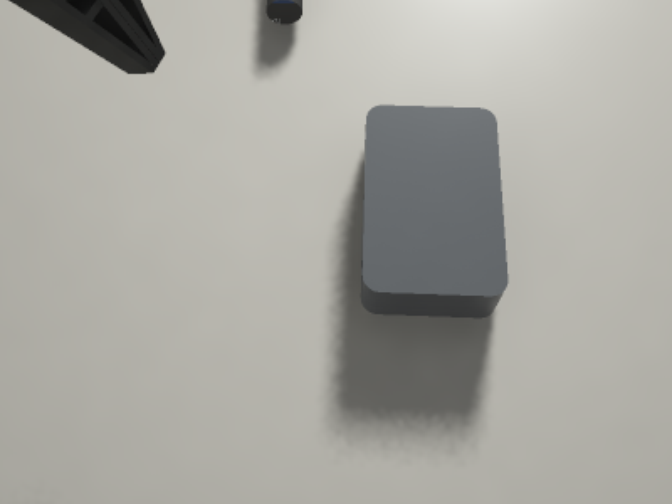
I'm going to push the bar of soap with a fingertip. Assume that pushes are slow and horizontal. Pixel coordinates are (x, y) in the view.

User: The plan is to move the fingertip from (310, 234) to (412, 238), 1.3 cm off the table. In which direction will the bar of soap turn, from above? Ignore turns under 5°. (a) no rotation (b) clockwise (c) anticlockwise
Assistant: c
